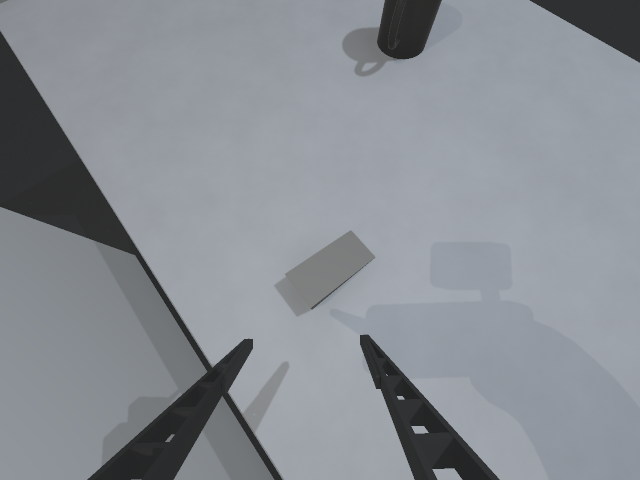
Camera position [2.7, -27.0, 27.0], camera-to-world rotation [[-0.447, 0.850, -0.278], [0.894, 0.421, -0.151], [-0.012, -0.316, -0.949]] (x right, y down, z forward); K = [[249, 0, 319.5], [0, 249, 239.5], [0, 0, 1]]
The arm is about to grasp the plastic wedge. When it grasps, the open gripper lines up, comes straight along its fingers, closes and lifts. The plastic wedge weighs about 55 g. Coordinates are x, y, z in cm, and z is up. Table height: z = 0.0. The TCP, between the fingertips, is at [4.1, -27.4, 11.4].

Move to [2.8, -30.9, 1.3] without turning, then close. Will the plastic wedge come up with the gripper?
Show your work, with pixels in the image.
Open fingertips: [256, 306] and [318, 304]
Their height above the table: 1.3 cm
Way in: a finger hits the plastic wedge at [318, 302].
Answer: No

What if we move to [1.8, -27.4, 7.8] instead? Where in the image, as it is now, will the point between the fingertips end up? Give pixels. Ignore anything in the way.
[323, 308]

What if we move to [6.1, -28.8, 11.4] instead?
[268, 364]

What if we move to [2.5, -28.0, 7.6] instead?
[312, 314]

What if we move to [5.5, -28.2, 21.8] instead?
[190, 446]

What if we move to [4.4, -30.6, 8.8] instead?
[266, 320]

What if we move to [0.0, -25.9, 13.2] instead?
[363, 285]

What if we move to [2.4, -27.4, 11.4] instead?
[319, 314]

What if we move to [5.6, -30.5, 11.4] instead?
[247, 341]
